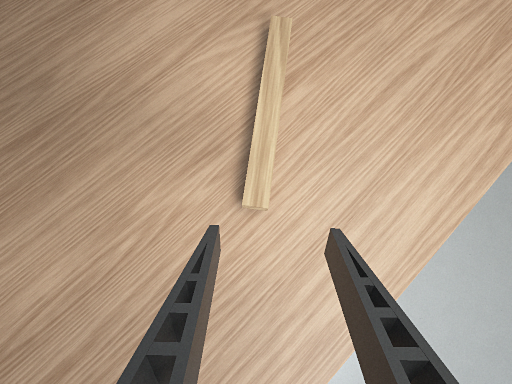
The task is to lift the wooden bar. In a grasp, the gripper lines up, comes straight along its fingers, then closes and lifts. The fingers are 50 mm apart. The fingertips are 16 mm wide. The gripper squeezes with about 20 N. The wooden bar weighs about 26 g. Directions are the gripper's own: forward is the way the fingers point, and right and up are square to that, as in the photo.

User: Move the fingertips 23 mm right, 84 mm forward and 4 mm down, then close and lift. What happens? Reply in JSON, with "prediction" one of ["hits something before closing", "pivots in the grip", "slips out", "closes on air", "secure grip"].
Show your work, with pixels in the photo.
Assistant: Open fingertips: (264, 169) and (327, 170)
Their height above the table: 8 mm
Way in: a finger hits the wooden bar at (260, 186).
Answer: {"prediction": "hits something before closing"}

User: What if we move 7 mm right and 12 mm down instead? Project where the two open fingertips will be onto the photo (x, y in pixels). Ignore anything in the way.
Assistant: (236, 257) and (337, 260)

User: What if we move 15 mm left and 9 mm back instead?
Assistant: (181, 252) and (297, 255)
